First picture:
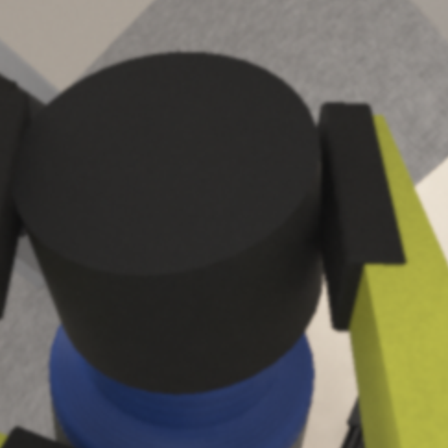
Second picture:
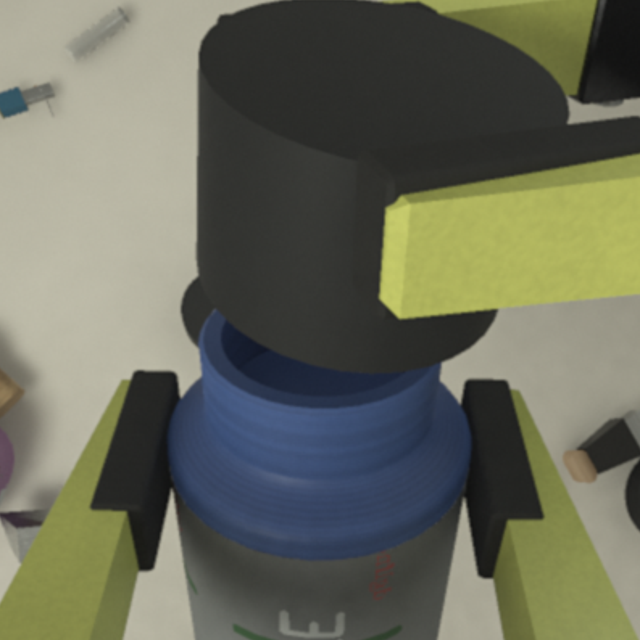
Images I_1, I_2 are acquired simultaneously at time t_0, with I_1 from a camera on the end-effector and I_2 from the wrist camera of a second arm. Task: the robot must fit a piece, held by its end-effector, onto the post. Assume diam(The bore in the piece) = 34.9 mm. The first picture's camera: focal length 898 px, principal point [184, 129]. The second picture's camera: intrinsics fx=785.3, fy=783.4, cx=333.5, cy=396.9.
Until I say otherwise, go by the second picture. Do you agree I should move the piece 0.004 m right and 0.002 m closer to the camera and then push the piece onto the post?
Not yet. That move goes the wrong way. Tilt the piece's tail end 6° left and 7° farther from the camera, pivoting on its leading end. Move the piece 0.004 m left and 0.002 m closer to the camera. Then slide it straight on.
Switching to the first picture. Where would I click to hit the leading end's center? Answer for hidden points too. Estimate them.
[188, 274]
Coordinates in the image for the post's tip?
[185, 294]
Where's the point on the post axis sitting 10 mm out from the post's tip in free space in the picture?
[187, 251]
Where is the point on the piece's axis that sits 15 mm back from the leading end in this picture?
[174, 206]
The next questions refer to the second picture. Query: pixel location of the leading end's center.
[350, 267]
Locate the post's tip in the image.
[321, 333]
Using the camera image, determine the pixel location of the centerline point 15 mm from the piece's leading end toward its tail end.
[369, 163]
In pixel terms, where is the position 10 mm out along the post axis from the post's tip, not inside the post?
[322, 268]
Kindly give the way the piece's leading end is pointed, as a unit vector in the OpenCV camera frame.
[-0.13, 0.68, 0.72]
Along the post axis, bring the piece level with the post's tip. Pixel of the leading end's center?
[347, 327]
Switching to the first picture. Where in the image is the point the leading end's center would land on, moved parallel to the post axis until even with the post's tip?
[186, 314]
